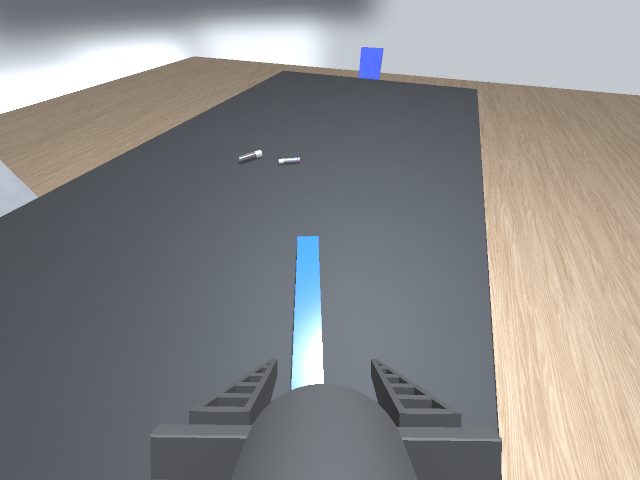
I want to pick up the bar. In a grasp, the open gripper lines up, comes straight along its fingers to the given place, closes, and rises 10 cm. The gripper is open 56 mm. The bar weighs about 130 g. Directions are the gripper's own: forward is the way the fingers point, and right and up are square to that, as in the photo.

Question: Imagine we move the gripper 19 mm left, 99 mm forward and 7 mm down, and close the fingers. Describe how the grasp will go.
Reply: The fingers miss it, and close on air.
